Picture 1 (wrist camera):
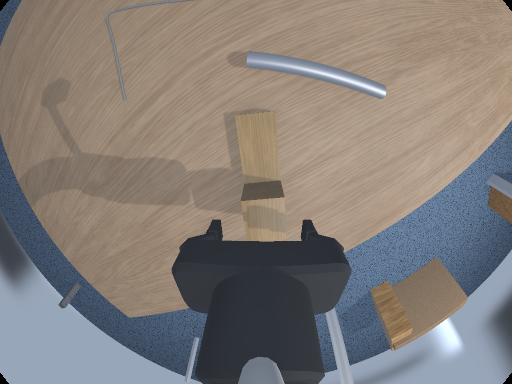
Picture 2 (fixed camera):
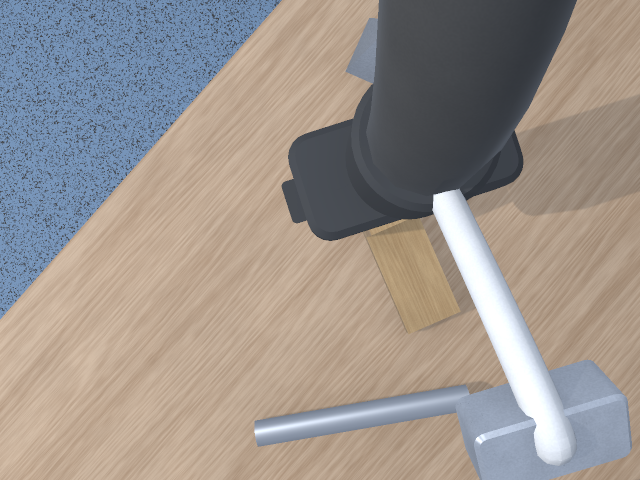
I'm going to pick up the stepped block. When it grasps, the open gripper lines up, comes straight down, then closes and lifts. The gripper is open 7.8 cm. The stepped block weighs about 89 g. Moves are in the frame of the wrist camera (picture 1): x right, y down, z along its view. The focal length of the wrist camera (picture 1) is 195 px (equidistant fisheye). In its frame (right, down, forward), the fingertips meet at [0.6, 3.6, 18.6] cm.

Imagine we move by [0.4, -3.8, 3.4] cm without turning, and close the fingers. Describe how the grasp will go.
It's held firmly, and lifts cleanly.

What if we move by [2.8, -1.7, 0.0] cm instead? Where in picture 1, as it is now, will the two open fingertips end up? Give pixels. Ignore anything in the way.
[250, 212] and [328, 211]

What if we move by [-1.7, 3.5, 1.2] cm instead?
[209, 257] and [282, 259]

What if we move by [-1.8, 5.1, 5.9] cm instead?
[217, 257] and [276, 258]

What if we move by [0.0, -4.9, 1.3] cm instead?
[223, 179] and [299, 179]

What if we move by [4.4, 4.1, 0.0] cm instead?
[266, 267] and [339, 264]

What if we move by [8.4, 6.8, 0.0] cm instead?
[303, 289] and [366, 281]

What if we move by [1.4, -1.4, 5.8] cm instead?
[240, 209] and [301, 209]

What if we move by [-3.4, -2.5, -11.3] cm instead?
[113, 215] and [284, 221]
